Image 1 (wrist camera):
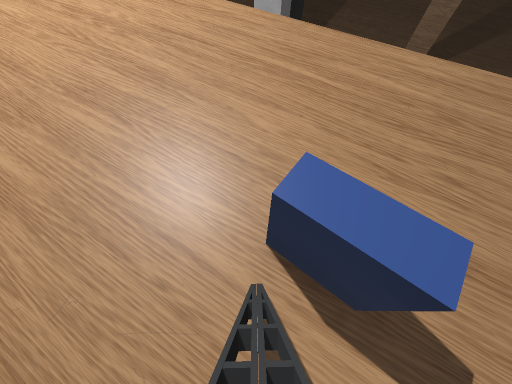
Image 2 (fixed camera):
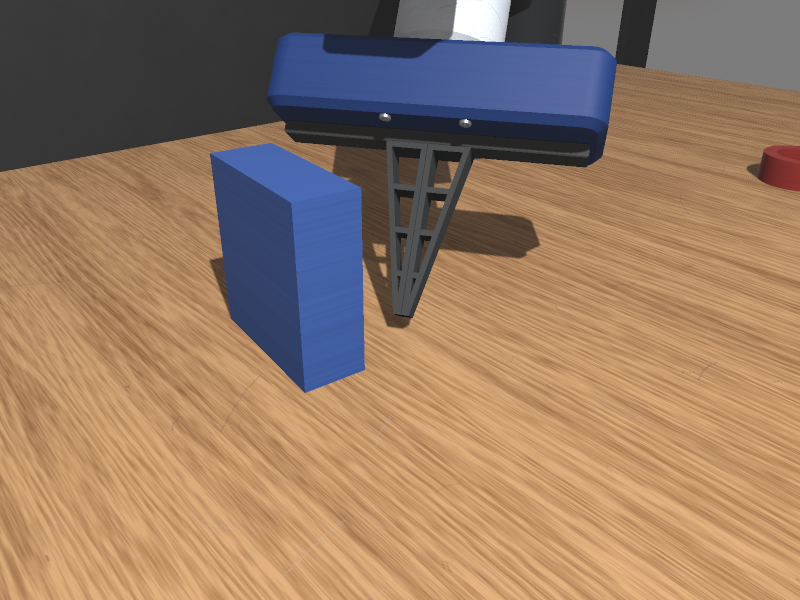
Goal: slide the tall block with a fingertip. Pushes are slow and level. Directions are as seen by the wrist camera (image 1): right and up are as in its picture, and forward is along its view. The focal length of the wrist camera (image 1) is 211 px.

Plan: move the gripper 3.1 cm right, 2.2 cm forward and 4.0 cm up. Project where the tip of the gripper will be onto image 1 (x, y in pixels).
(299, 220)

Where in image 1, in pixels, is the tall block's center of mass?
(334, 243)

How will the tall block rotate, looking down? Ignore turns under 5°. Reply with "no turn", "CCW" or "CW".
CW

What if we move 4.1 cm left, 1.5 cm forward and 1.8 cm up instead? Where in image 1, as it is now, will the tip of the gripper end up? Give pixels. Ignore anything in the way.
(196, 253)

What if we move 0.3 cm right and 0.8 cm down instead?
(262, 303)

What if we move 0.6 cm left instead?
(246, 290)

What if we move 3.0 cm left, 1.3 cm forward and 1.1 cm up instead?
(211, 264)
